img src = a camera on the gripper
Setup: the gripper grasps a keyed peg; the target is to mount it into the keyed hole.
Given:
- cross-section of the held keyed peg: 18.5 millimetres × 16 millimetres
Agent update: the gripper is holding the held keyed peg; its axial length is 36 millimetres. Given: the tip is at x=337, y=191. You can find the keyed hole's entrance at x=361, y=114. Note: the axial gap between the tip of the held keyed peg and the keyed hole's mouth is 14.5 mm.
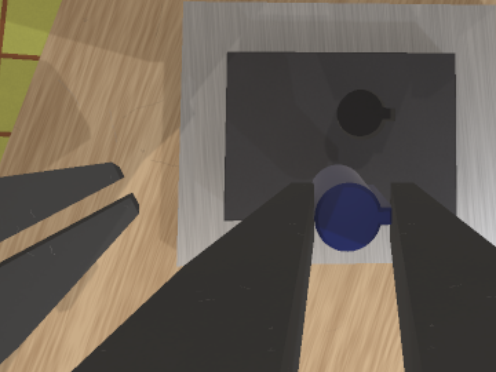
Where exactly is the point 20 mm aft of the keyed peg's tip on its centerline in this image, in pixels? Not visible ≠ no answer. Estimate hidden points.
x=342, y=204
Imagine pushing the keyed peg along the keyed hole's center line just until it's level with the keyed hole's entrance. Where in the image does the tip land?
x=337, y=184
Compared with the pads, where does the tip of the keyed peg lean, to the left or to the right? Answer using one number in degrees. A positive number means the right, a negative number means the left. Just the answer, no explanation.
-5.8
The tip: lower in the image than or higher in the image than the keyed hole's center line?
Lower
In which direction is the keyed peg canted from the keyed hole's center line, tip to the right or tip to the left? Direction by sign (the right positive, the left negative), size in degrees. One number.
-4.3
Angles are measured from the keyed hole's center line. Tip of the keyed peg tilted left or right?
Left
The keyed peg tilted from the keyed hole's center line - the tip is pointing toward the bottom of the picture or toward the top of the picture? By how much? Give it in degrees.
0.2° up
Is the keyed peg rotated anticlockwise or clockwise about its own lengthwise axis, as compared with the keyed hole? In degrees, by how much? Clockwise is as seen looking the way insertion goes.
0.0°
